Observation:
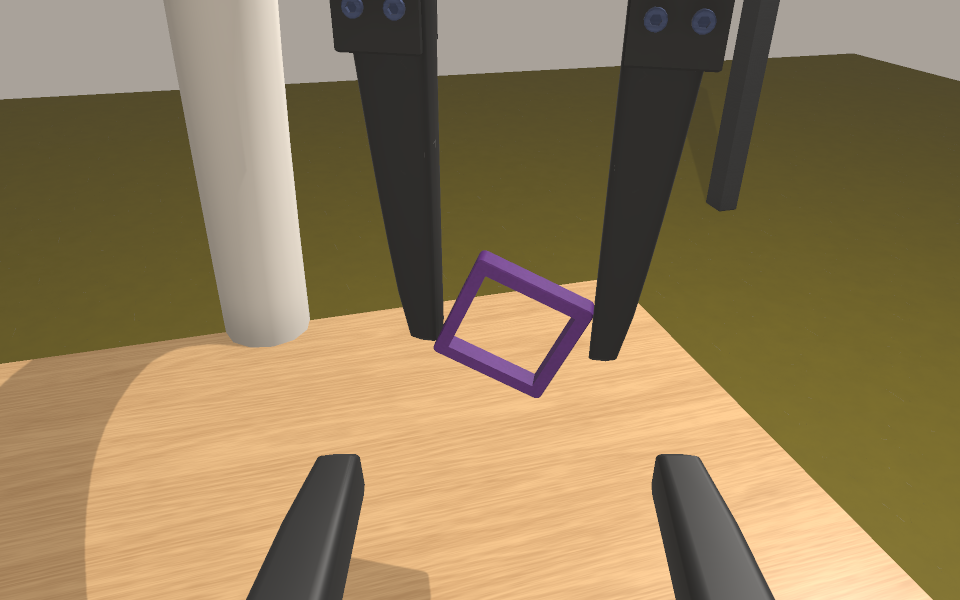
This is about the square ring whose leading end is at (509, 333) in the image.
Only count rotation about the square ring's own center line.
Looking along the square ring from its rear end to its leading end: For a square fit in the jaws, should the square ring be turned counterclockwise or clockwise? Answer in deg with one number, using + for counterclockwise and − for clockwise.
-23
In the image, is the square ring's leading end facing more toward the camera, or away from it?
Toward
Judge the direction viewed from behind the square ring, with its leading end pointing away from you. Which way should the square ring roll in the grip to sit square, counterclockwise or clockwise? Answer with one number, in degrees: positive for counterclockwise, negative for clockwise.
-23
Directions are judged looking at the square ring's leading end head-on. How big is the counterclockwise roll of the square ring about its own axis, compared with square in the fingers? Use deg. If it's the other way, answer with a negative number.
-23
